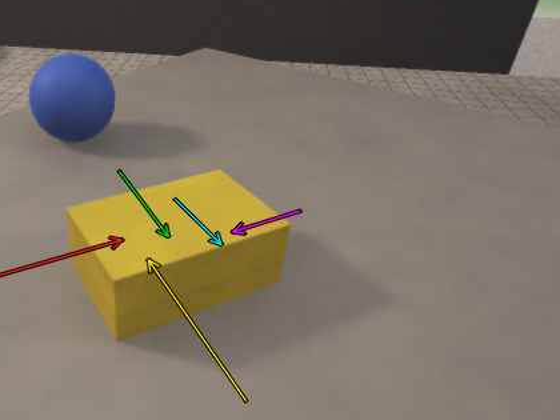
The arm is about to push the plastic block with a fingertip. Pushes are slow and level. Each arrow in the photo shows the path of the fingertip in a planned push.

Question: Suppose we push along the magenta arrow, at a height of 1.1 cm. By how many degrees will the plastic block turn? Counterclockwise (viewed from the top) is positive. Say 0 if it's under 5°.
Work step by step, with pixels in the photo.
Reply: The push goes from [300, 211] to [233, 231].
In the photo, it goes mostly left.
The center of mass is at [174, 245].
The push's line passes through the center of mass.
Pushing left, through the center of mass, slides it with almost no turn.
Answer: 0
